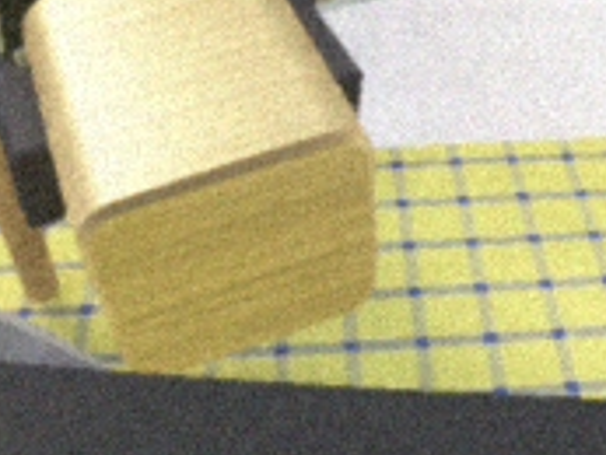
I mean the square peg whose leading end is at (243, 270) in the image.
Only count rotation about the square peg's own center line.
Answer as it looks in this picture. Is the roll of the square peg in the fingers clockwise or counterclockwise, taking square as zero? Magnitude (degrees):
counterclockwise, 8 degrees
